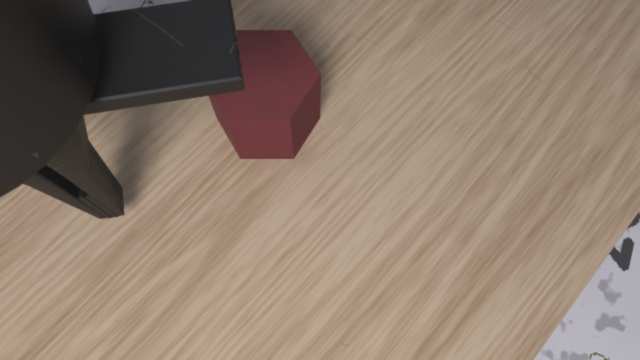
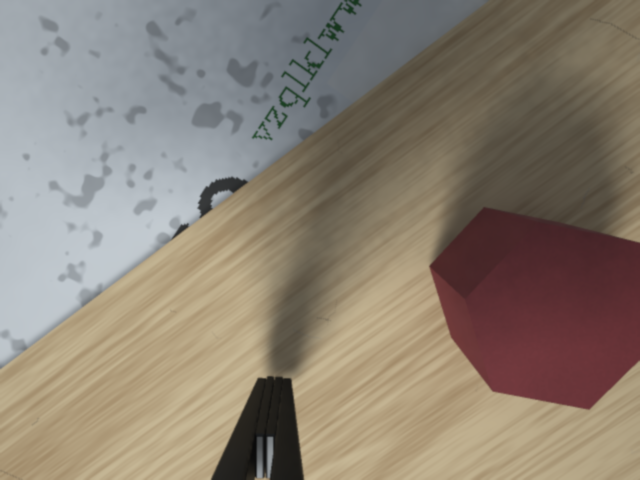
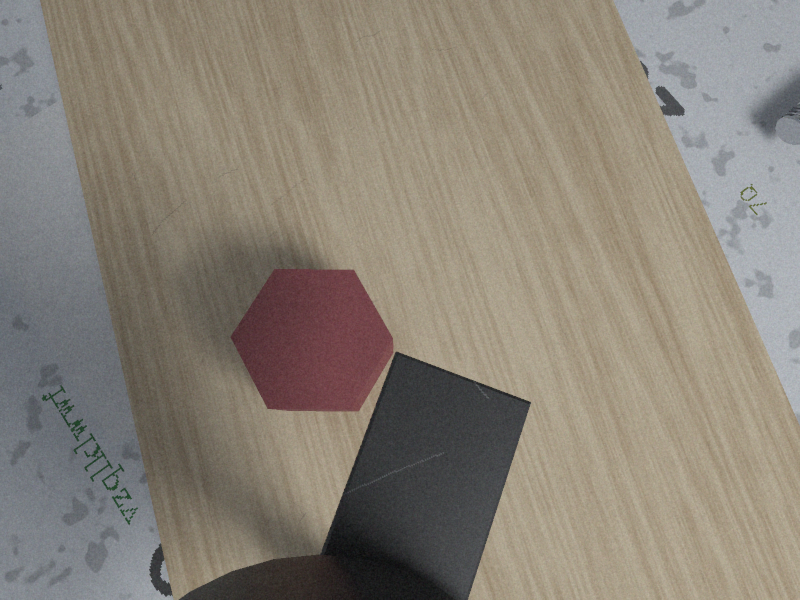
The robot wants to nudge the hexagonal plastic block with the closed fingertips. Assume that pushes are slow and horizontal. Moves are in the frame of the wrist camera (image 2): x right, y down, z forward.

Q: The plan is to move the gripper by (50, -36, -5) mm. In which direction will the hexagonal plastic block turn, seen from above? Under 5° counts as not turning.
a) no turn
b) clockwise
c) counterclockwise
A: b
